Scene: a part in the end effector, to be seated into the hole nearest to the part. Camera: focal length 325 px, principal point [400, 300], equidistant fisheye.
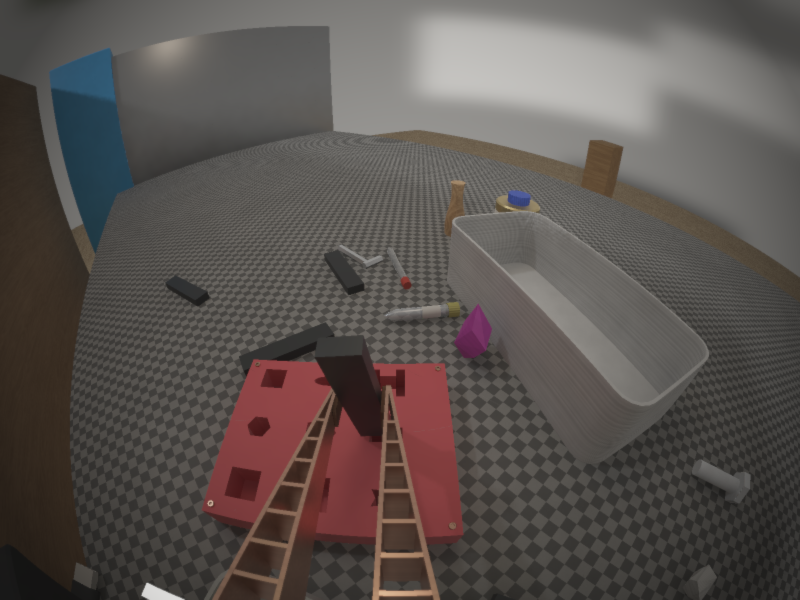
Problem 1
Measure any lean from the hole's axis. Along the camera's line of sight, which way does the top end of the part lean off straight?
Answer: Toward the camera
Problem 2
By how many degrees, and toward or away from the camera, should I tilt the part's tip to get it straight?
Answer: 8 degrees, toward the camera.
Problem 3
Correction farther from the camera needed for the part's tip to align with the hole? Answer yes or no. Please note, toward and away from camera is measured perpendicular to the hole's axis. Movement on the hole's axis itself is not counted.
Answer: No
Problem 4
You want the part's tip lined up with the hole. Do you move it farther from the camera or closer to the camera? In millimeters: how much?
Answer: Closer, 2.3 mm
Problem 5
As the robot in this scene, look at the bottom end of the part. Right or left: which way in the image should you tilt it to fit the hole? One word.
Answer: left
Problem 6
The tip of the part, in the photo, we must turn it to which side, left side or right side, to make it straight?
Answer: left
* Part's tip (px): [376, 428]
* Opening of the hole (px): [386, 434]
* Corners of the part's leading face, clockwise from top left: [361, 422], [392, 421], [392, 435], [360, 436]
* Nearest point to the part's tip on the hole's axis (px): [385, 431]
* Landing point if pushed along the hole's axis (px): [376, 432]
